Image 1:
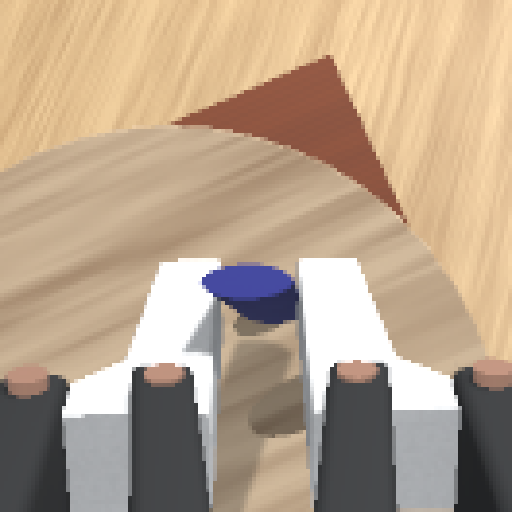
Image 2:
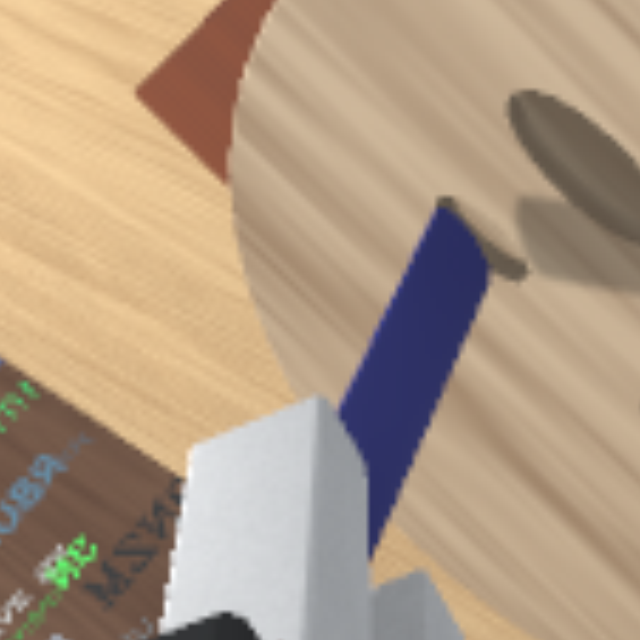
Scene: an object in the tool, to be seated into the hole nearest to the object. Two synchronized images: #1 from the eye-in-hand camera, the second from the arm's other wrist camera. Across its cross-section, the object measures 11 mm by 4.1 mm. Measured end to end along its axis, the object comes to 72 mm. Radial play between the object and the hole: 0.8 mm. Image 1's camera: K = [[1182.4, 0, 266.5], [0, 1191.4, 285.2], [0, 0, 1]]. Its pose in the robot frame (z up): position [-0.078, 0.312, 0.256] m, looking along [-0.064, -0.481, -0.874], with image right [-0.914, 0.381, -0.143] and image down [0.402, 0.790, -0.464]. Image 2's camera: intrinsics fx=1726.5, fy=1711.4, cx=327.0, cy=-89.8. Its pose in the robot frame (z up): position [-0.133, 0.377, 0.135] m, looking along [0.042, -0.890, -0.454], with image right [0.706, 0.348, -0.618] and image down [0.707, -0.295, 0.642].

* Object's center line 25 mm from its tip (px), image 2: (378, 430)
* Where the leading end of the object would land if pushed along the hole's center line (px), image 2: (473, 228)
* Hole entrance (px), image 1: (265, 316)
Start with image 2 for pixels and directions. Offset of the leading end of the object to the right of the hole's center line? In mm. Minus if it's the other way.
-1.3
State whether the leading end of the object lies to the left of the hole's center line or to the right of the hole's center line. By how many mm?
Left, 1.3 mm
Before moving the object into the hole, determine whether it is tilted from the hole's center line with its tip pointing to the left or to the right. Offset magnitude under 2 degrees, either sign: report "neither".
Left
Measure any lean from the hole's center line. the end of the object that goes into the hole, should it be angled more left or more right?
right
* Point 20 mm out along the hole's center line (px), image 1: (268, 306)
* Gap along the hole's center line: 3.3 mm
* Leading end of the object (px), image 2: (462, 247)
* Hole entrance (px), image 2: (482, 239)
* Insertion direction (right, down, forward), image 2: [0.42, -0.47, 0.77]
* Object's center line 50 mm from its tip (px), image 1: (257, 294)
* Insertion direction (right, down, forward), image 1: [-0.02, 0.10, 0.99]
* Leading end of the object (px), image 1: (274, 312)
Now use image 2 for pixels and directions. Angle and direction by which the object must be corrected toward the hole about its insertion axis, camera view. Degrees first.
23.0° counterclockwise
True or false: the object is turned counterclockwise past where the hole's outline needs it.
False
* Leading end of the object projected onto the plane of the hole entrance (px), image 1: (273, 314)
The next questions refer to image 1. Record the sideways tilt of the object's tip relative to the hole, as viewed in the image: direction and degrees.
Right, 4.3°
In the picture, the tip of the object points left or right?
right
